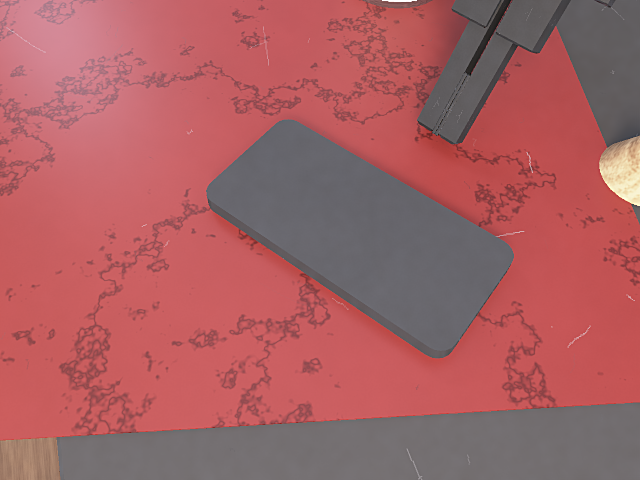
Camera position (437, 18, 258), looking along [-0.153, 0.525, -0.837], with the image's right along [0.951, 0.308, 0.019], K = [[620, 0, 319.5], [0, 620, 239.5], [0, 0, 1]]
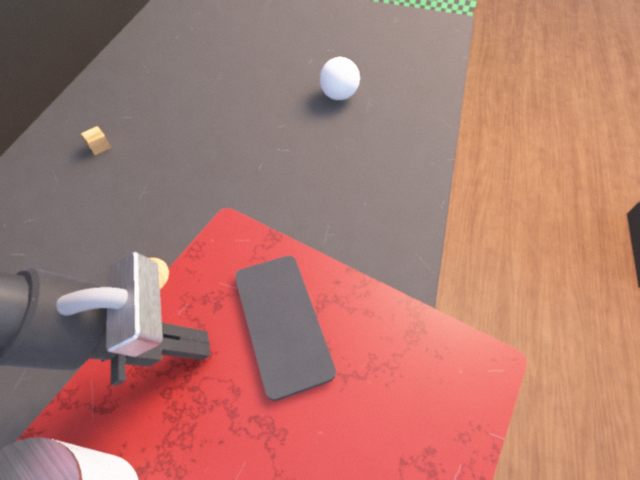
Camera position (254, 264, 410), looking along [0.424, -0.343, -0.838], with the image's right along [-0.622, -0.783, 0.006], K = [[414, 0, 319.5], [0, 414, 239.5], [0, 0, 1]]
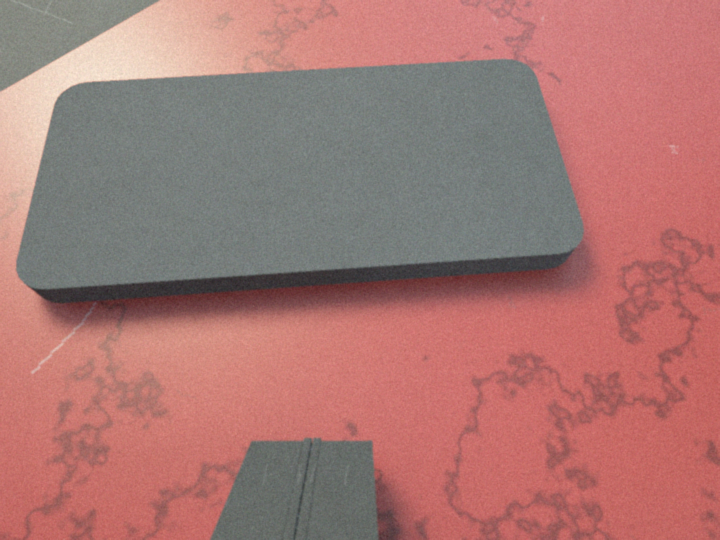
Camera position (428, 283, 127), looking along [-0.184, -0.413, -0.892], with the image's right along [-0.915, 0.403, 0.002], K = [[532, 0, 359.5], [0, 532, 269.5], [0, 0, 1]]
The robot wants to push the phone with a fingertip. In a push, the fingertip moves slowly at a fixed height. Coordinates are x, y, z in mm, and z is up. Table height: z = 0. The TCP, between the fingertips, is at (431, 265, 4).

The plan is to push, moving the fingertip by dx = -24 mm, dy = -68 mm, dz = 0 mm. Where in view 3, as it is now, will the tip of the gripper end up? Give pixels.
(304, 188)

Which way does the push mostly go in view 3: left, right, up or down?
up

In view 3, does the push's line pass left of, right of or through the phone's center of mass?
Through it

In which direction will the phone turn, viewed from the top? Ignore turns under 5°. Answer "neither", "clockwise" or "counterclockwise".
neither

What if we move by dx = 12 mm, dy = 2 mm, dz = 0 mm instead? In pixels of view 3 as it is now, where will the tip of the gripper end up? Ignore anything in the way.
(263, 492)

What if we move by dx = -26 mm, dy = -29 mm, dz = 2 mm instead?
(366, 300)
